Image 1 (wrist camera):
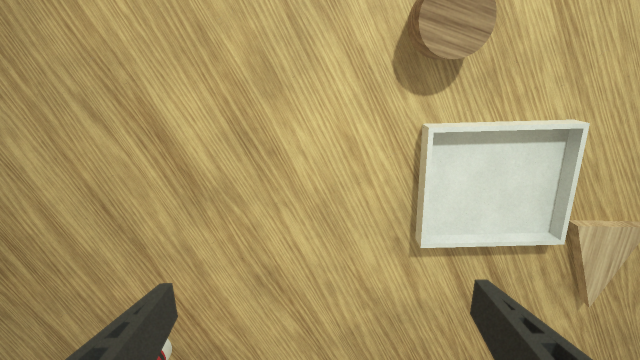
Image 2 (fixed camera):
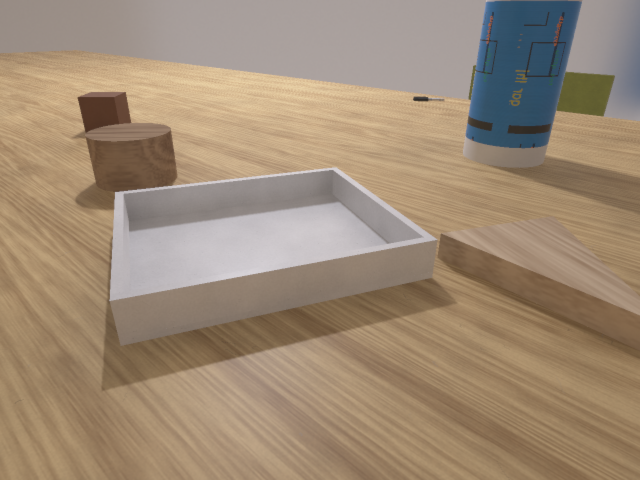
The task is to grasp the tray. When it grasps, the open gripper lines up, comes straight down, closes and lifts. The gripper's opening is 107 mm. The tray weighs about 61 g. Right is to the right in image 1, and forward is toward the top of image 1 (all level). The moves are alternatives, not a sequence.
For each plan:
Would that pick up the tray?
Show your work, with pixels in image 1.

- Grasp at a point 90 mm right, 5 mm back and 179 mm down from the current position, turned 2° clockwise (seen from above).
Open fingertips: [364, 169] and [491, 170]
Their height above the table: 10 mm
Way in: clear.
The fingers overlap it by 9 mm from their tips.
Width at the pads: 3 mm
Once gripped, the pads press on it head-on.
Weight: about 61 g
Center of mass: [492, 184], 63 mm horizontally from the middle of where it's gripped
The pads can hold that.
Answer: Yes.

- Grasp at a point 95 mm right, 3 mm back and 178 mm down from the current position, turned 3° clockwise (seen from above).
Open fingertips: [371, 164] and [498, 169]
Their height above the table: 10 mm
Way in: clear.
The fingers overlap it by 8 mm from their tips.
Width at the pads: 4 mm
Once gripped, the pads press on it head-on.
Weight: about 61 g
Center of mass: [492, 184], 64 mm horizontally from the middle of where it's gripped
The pads can hold that.
Answer: Yes.

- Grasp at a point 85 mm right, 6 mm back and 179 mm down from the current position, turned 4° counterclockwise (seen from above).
Open fingertips: [358, 176] and [486, 165]
Their height above the table: 10 mm
Way in: clear.
The fingers overlap it by 9 mm from their tips.
Width at the pads: 4 mm
Once gripped, the pads press on it head-on.
Weight: about 61 g
Center of mass: [492, 184], 63 mm horizontally from the middle of where it's gripped
The pads can hold that.
Answer: Yes.
